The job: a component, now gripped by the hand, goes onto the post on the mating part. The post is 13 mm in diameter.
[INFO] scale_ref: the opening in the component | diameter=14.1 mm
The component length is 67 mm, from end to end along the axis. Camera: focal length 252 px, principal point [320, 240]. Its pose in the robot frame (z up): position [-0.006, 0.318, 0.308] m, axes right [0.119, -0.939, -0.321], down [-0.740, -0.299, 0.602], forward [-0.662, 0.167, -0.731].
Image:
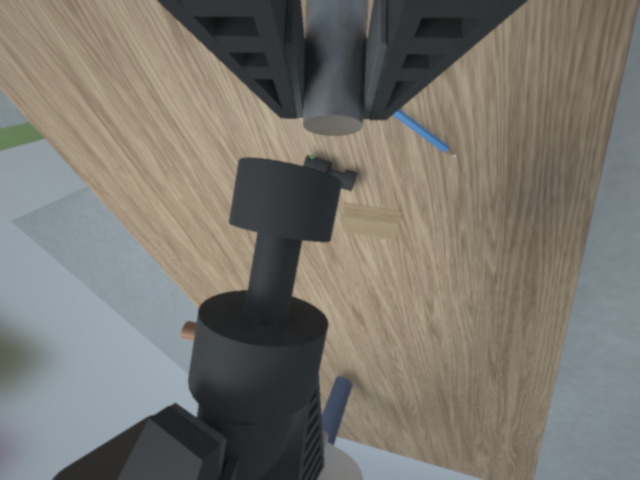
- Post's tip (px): [332, 126]
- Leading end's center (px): [292, 172]
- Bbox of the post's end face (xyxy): [302, 114, 362, 136]
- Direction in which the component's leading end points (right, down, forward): [0.19, -0.98, -0.10]
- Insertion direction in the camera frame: [0.03, -0.99, -0.10]
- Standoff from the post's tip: 9.1 mm
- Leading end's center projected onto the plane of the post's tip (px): [292, 133]

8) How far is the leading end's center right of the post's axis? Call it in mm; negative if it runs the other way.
-9.0

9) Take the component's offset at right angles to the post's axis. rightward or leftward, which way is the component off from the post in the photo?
leftward

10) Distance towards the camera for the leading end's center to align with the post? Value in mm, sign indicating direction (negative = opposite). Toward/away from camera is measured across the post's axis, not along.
5.6

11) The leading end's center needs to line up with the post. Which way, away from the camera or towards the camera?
Towards

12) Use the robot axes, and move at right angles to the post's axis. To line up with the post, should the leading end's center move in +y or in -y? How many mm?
9.8 mm -y

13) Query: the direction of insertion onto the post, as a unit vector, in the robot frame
[0.80, 0.25, -0.54]

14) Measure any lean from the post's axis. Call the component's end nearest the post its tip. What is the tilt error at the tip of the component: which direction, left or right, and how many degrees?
Right, 9°

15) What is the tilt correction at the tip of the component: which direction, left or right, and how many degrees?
Left, 9°

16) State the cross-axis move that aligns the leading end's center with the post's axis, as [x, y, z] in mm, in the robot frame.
[3.9, -9.8, 1.3]
